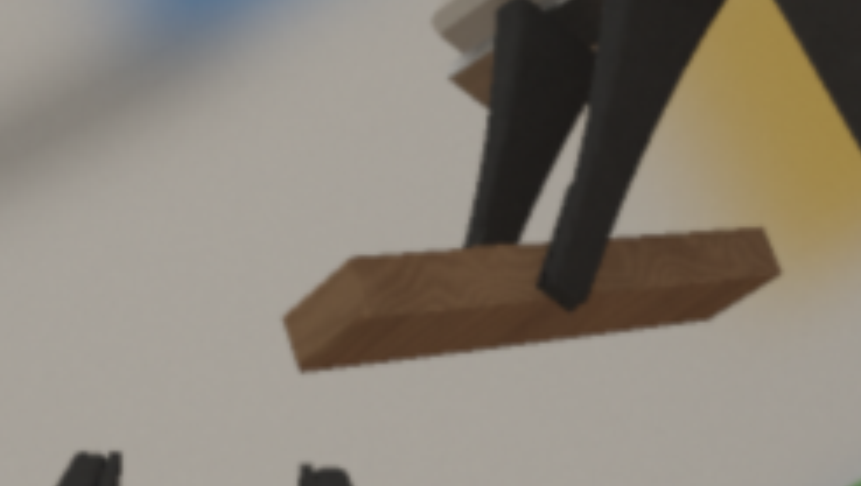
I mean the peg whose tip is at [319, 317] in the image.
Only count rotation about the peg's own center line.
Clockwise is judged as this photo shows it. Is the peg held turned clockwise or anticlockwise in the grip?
anticlockwise
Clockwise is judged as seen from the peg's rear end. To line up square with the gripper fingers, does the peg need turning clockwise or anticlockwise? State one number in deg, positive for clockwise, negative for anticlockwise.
-8
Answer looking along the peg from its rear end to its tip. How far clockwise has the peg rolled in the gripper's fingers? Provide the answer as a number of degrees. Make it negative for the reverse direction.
+8
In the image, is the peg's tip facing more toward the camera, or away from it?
toward
